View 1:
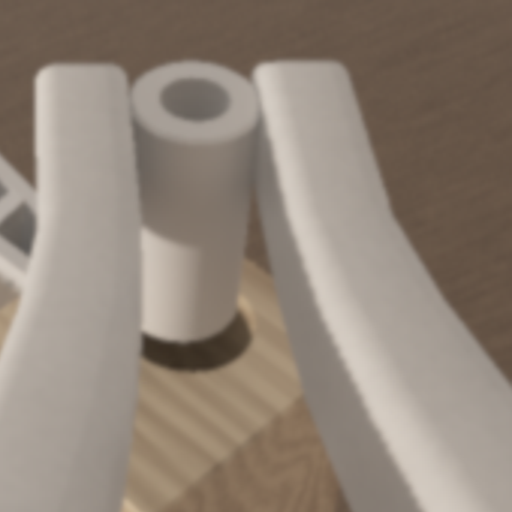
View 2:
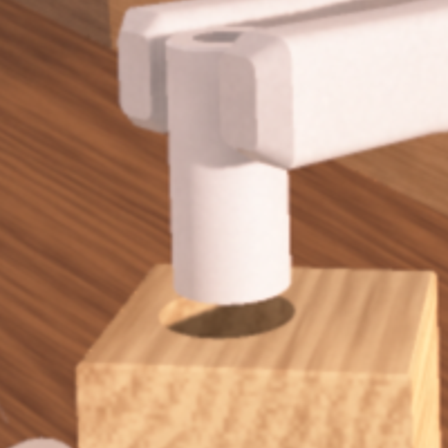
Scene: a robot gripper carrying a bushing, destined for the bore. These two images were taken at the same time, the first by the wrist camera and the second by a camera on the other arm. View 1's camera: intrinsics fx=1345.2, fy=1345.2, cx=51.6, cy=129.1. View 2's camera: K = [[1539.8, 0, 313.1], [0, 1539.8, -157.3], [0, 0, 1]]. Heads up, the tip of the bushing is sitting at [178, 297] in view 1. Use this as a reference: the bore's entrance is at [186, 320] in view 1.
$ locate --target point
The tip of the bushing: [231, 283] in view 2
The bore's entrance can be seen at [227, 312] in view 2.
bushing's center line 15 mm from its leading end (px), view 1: [190, 162]
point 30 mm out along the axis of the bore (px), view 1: [212, 34]
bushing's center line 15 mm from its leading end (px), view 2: [226, 109]
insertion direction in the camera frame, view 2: [0.03, 1.00, 0.06]
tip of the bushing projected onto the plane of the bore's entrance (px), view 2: [232, 315]
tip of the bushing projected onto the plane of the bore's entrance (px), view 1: [176, 319]

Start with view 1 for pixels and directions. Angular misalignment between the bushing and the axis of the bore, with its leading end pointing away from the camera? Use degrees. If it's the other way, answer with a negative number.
0

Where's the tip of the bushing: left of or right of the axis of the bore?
left

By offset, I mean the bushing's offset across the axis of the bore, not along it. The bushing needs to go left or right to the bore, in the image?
Right

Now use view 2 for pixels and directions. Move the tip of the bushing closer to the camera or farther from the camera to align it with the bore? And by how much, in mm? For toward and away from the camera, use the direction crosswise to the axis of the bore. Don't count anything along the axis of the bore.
0.7 mm farther
